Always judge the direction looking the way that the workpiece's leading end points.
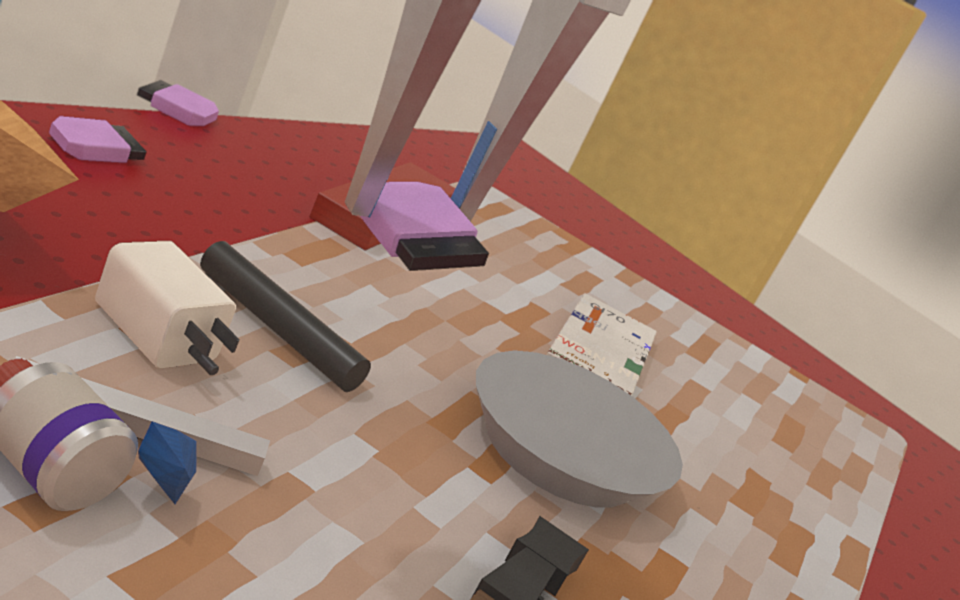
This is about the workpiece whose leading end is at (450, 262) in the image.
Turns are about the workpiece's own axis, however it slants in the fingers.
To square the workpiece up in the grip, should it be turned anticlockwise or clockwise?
anticlockwise
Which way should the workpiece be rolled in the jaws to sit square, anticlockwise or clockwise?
anticlockwise
